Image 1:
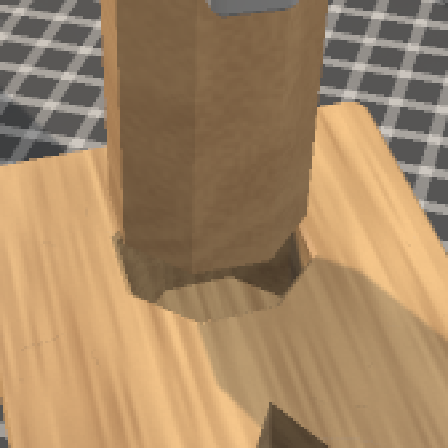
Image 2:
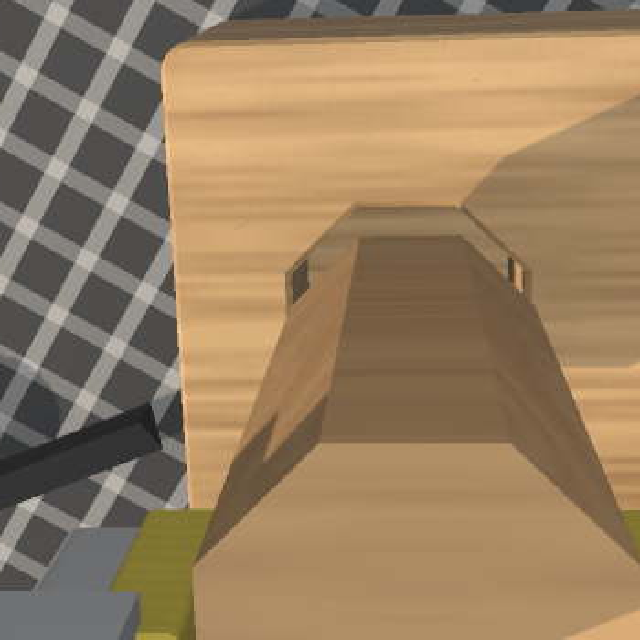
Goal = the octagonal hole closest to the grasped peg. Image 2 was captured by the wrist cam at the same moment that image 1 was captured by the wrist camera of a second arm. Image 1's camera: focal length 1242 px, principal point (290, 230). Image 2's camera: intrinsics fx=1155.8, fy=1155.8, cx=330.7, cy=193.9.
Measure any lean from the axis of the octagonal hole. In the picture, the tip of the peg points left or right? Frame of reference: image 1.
left
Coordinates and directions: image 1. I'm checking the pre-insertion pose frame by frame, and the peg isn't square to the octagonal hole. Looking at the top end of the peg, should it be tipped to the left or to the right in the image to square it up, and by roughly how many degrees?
To the left, about 3°
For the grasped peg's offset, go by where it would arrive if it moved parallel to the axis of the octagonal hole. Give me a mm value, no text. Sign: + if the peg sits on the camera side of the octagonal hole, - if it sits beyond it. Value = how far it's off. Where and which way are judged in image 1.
0.8
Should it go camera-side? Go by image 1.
No.
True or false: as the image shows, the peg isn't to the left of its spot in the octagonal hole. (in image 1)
False
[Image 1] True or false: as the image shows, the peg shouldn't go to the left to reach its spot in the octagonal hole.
True
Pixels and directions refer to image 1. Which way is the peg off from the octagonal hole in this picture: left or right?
left
